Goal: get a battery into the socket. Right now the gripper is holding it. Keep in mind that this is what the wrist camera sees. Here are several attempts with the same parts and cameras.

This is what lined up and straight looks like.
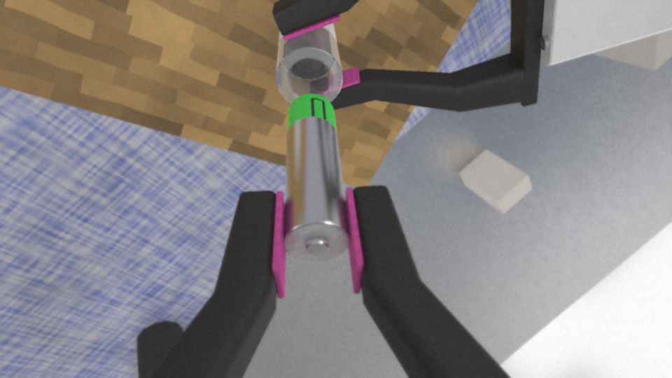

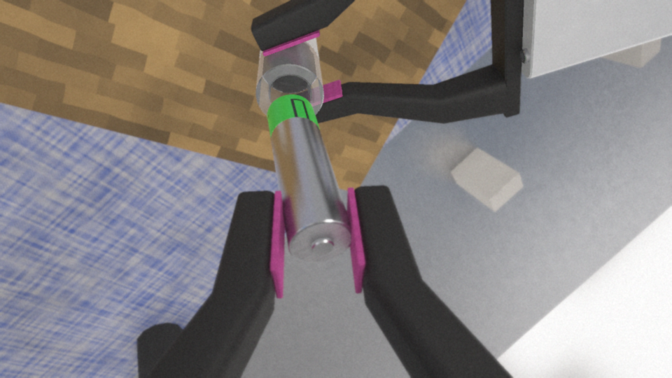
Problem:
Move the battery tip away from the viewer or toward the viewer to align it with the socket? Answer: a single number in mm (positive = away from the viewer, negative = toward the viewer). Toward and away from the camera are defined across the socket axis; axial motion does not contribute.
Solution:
+3.6
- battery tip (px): [290, 114]
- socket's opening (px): [290, 96]
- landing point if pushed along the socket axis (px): [289, 87]

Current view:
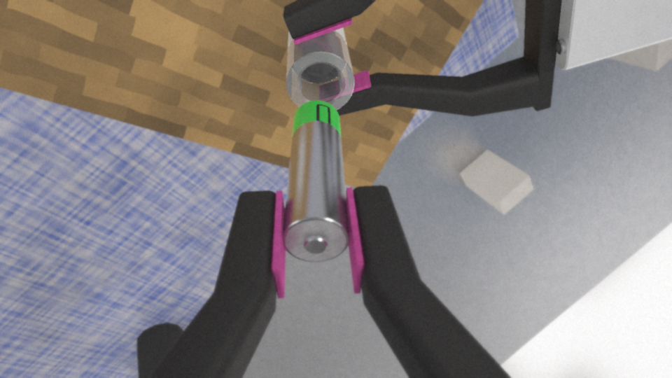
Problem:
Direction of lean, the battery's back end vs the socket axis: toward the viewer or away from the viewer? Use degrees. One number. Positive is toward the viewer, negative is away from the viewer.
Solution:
+4
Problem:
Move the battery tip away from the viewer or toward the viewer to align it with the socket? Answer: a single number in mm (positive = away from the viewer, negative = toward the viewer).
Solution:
-2.5
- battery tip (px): [316, 120]
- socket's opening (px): [320, 85]
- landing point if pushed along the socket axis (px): [315, 92]

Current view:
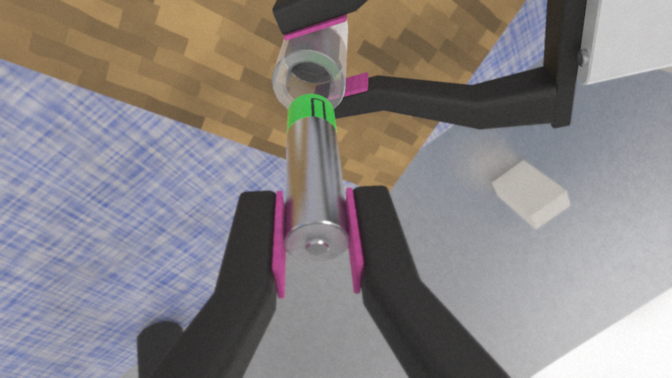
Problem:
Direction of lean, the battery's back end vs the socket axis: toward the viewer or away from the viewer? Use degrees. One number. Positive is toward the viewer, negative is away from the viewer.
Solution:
+2
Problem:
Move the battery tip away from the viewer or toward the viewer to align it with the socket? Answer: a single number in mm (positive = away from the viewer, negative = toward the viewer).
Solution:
-4.1
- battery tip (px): [311, 113]
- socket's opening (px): [308, 86]
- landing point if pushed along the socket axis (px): [313, 98]

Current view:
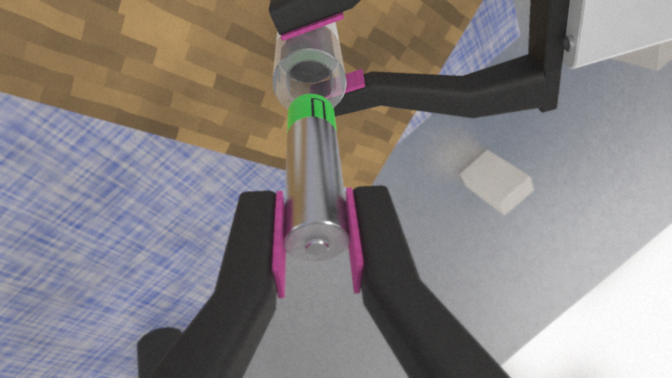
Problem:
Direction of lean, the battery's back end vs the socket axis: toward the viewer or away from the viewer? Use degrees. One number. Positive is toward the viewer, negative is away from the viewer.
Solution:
0
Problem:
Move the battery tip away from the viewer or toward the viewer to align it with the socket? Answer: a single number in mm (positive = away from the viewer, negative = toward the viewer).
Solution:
-4.8
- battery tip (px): [311, 113]
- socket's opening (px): [309, 85]
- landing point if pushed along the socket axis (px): [310, 98]

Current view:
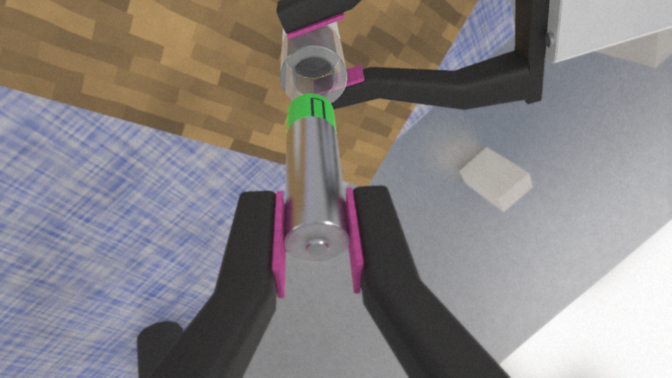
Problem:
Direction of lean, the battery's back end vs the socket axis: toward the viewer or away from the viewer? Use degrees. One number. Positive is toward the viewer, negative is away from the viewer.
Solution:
0
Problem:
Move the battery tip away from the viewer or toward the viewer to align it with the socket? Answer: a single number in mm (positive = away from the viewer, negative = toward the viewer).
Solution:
-0.4
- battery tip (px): [310, 113]
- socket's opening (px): [313, 79]
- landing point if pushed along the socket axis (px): [308, 80]
